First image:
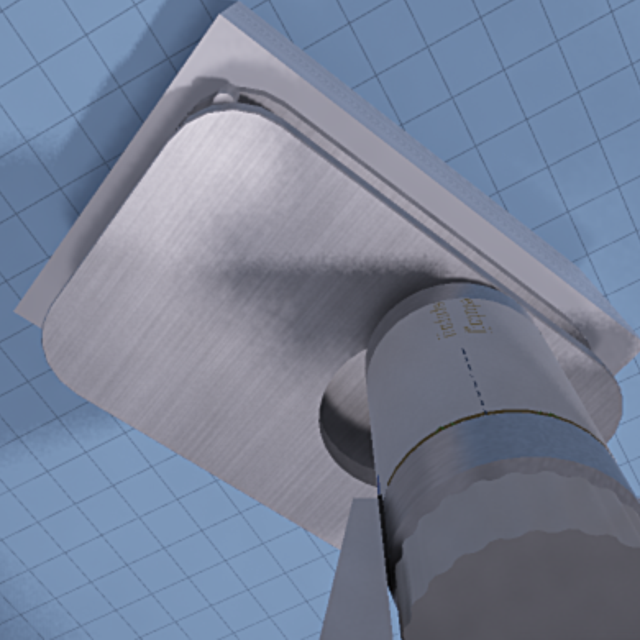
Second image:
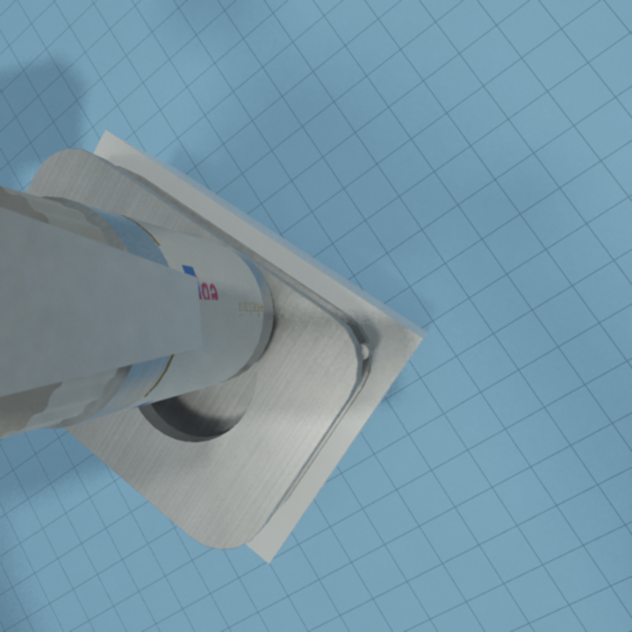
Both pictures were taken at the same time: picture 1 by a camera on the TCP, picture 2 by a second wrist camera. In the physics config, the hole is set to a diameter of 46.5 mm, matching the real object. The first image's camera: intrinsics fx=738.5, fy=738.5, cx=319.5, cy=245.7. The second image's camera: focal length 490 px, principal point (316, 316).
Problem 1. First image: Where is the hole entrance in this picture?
(409, 417)
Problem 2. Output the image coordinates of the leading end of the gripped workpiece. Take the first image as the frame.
(452, 360)
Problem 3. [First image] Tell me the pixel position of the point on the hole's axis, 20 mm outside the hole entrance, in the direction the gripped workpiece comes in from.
(420, 467)
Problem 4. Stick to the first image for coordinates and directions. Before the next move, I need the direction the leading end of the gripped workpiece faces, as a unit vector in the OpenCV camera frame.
[0.00, -0.37, 0.93]
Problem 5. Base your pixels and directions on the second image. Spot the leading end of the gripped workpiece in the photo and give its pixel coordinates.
(211, 313)
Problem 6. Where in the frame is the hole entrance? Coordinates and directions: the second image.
(190, 370)
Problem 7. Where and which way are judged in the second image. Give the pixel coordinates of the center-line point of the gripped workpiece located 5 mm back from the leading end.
(203, 313)
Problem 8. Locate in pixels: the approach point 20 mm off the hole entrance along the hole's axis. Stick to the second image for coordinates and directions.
(154, 378)
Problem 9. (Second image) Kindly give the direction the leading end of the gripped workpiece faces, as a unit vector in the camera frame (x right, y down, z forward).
[0.27, 0.00, 0.96]
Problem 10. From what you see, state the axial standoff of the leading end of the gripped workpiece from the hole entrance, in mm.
1.6 mm
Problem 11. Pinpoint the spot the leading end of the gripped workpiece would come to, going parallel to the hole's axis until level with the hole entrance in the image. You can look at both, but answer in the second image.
(213, 313)
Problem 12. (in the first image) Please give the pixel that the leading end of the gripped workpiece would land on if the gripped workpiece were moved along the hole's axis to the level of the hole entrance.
(451, 356)
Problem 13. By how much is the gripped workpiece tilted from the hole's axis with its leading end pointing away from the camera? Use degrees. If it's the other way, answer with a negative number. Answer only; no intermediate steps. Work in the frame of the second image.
-1
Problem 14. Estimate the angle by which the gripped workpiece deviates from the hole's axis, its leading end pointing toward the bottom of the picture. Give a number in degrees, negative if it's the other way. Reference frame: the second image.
0
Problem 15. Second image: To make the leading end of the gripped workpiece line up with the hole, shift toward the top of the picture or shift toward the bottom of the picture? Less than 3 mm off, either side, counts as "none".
Down
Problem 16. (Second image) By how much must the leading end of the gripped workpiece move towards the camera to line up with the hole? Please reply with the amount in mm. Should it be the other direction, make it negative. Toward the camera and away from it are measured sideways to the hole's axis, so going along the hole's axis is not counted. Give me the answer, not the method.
-10.4
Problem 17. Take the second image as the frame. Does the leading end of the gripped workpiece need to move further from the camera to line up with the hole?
Yes
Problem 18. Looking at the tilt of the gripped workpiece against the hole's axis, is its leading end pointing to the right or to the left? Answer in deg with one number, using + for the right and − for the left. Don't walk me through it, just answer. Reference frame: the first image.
+1
